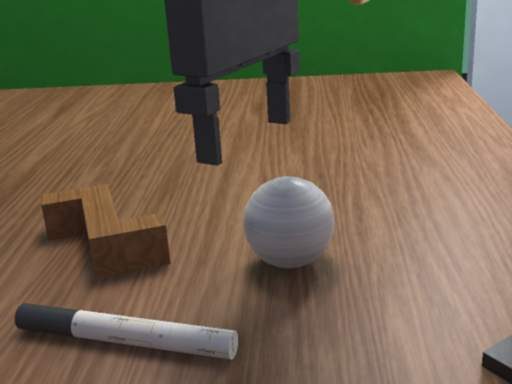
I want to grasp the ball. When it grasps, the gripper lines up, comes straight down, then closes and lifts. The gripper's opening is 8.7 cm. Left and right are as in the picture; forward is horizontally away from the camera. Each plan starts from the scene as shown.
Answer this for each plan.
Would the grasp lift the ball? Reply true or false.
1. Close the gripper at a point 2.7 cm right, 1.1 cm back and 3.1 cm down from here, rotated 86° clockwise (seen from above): false
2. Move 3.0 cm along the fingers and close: false
